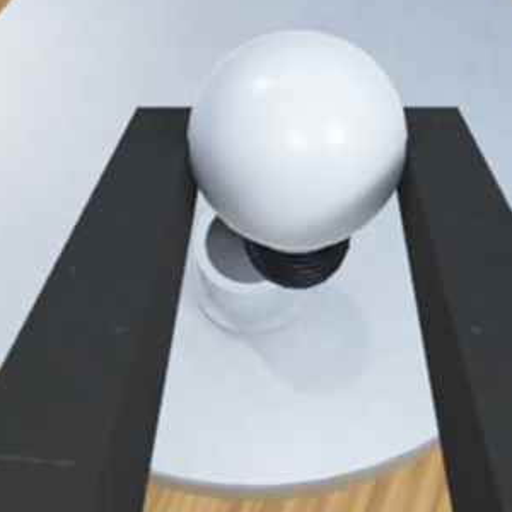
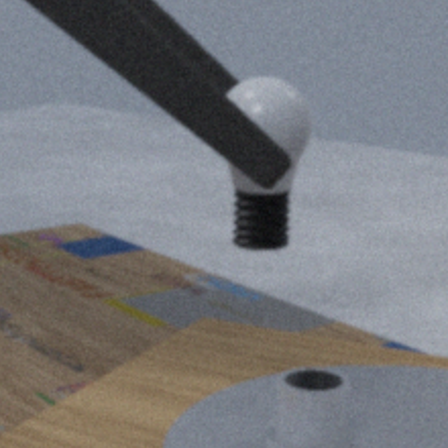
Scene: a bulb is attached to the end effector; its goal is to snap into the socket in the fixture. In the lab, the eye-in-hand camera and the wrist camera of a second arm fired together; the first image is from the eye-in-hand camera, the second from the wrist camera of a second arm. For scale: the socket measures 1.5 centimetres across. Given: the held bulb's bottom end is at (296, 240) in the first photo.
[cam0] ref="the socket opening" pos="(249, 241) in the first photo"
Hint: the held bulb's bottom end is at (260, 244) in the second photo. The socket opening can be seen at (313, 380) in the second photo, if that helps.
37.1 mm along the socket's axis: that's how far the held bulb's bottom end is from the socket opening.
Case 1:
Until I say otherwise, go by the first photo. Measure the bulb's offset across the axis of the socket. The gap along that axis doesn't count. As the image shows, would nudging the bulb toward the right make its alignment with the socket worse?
Yes

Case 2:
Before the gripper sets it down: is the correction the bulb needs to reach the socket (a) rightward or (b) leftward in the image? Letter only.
b

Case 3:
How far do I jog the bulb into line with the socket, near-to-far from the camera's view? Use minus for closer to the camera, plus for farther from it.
+14.8 mm

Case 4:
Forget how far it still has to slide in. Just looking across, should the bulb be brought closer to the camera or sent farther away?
farther away
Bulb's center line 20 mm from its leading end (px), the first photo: (297, 175)
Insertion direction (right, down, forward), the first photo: [0.00, 0.42, 0.91]
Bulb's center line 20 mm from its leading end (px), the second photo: (263, 162)
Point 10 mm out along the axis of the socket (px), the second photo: (315, 343)
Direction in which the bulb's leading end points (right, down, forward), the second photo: [-0.01, 0.99, 0.16]
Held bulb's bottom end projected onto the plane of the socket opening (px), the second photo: (255, 388)
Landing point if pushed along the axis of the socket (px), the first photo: (296, 323)

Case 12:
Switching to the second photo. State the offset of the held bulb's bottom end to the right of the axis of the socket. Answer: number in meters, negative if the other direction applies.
-0.0146

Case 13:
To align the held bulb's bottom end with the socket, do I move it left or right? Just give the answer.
Right
